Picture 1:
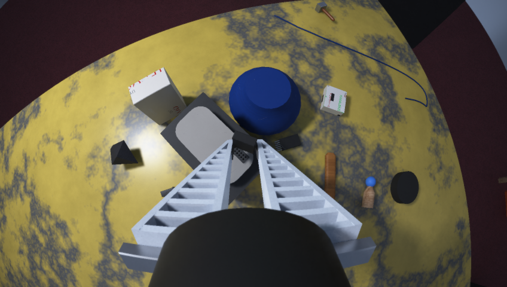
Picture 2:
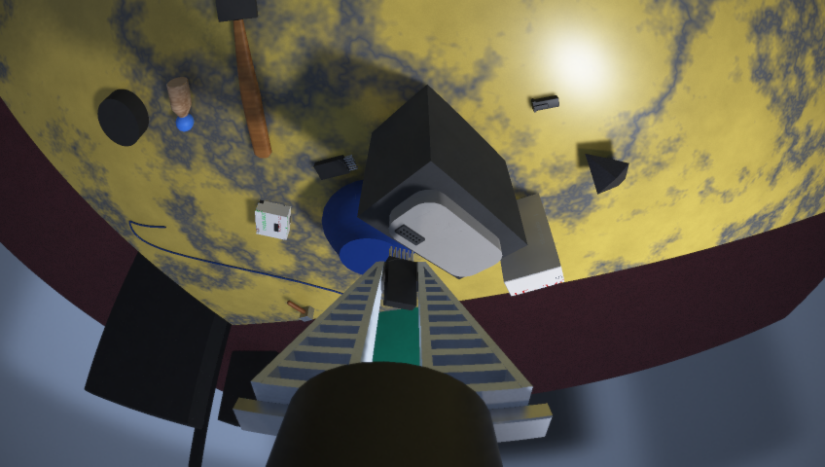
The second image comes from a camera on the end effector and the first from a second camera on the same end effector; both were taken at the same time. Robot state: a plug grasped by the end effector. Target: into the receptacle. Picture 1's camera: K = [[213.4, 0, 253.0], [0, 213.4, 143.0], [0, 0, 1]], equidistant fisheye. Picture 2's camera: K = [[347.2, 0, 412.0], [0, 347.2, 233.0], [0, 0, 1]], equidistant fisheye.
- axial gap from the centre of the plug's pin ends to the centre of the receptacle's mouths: 9 mm
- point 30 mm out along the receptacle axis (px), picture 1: [238, 146]
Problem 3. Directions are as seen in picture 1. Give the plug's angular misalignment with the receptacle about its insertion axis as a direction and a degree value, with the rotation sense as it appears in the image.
anticlockwise 22 deg
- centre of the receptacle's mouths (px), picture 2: [410, 236]
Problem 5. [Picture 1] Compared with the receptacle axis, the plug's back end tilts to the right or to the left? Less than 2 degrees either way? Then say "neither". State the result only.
neither
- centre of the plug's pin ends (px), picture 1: [244, 148]
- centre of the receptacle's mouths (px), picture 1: [239, 153]
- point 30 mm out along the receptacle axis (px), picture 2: [409, 279]
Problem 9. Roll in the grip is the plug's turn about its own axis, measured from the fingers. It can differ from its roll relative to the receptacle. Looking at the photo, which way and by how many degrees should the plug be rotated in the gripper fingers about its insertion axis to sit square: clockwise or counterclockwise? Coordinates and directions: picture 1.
counterclockwise, 23°
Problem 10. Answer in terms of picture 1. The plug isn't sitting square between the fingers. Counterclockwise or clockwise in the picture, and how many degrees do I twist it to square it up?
Counterclockwise, 23°
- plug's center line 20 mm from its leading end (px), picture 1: [244, 143]
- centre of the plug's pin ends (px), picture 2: [401, 250]
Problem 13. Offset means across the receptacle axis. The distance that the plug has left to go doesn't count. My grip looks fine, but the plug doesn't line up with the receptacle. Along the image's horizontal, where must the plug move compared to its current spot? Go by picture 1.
To the left of it.
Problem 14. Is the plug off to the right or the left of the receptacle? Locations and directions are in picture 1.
It's off to the right.
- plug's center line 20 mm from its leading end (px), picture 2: [400, 280]
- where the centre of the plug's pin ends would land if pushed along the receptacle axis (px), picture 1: [244, 150]
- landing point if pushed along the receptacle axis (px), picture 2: [401, 238]
